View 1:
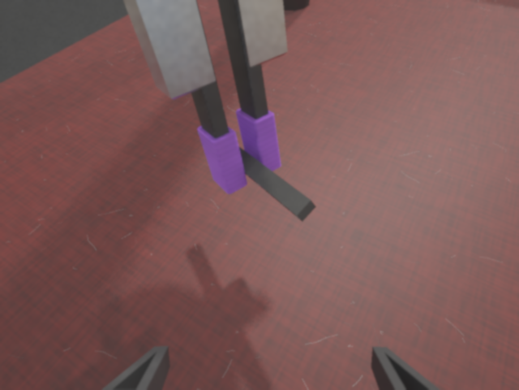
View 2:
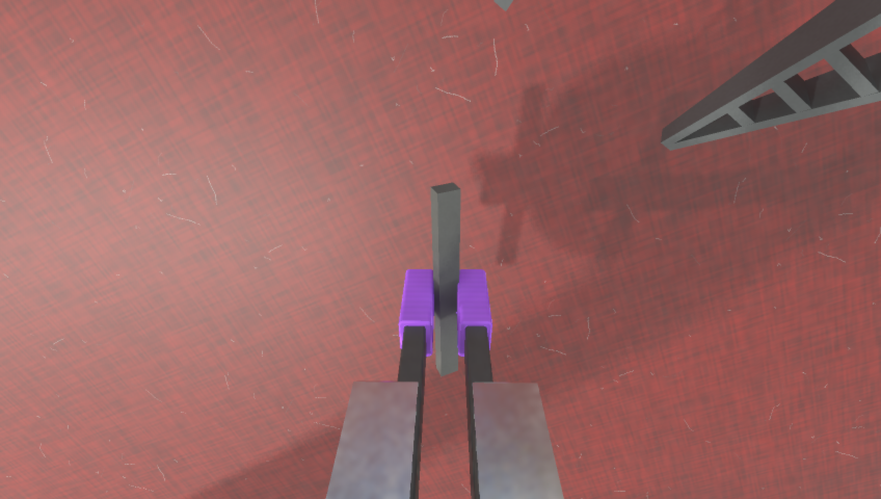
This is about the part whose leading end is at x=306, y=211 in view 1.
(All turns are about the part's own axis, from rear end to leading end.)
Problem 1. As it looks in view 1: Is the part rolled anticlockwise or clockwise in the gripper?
Anticlockwise
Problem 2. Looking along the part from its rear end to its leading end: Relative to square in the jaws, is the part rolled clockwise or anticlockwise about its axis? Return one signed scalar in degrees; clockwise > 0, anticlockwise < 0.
24
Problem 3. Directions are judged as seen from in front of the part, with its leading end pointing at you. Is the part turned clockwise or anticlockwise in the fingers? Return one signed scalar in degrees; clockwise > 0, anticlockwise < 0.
-24
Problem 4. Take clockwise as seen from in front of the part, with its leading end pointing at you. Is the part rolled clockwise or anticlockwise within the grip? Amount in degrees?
Anticlockwise, 24 degrees
